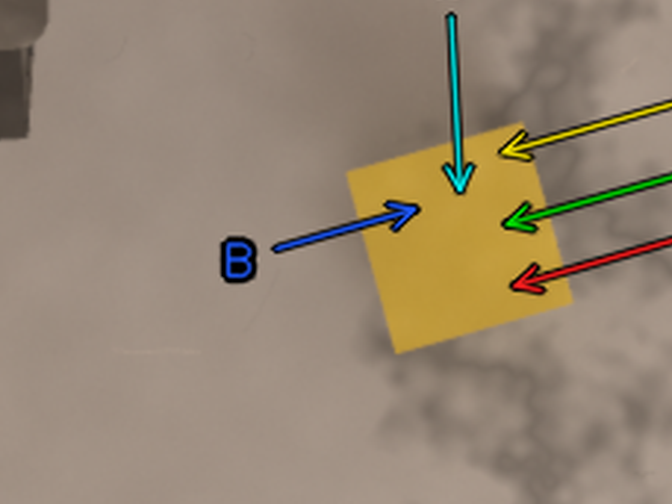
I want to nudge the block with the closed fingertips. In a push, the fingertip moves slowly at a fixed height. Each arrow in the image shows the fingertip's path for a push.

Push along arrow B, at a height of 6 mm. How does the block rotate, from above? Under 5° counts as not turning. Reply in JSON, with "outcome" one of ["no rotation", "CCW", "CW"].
{"outcome": "CW"}
